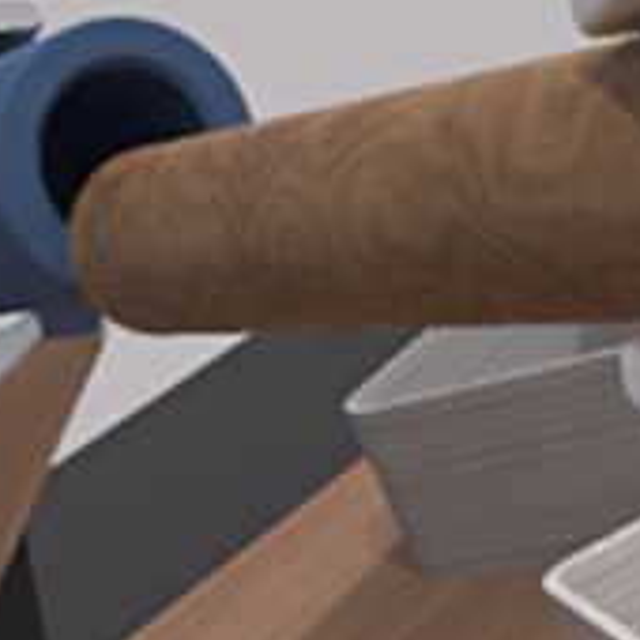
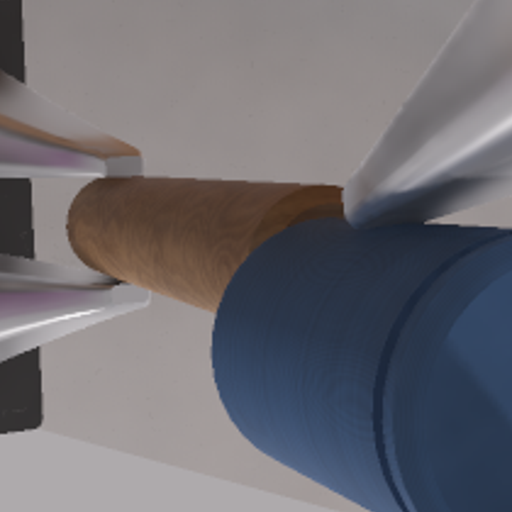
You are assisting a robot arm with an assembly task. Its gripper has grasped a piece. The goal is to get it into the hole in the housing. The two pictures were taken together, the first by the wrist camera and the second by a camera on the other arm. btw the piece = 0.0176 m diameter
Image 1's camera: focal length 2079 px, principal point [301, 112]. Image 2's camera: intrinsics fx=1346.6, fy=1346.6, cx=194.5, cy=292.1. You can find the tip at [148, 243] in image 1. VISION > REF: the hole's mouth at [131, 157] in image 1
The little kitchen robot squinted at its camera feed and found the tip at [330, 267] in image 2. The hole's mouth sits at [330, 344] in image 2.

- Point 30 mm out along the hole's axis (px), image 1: [268, 120]
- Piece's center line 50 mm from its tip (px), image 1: [421, 208]
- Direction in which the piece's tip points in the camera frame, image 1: [-0.46, 0.11, 0.88]
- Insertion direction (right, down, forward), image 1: [-0.45, 0.12, 0.89]
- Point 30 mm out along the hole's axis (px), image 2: [236, 317]
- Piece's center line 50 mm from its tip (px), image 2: [194, 240]
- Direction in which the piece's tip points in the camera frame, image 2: [0.29, 0.09, -0.95]
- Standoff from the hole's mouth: 0 mm
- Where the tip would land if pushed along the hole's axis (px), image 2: [331, 267]
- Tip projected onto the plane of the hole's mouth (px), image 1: [147, 243]

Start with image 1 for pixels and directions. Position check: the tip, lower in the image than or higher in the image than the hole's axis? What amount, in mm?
Lower, 8 mm

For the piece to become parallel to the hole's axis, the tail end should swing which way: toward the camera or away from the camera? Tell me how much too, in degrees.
Toward, 1°

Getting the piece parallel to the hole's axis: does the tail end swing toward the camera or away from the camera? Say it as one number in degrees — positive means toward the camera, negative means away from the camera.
1
